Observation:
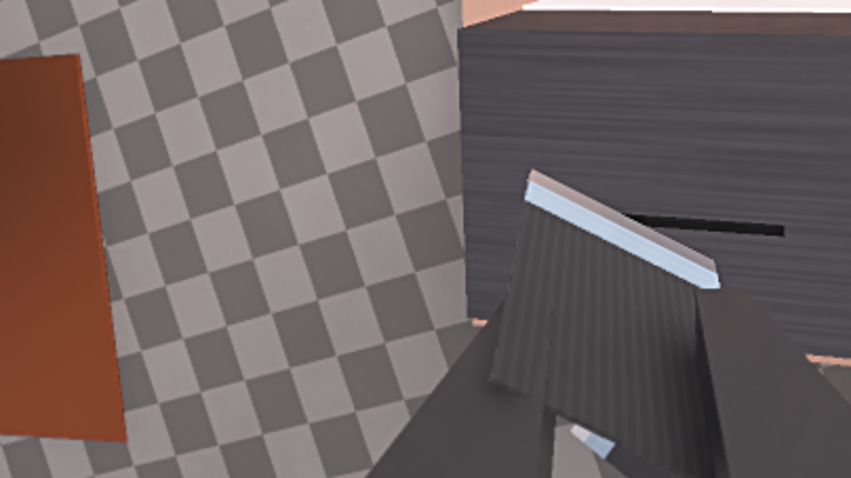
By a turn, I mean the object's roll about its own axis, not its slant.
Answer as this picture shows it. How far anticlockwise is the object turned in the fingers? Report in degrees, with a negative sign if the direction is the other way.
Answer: -30
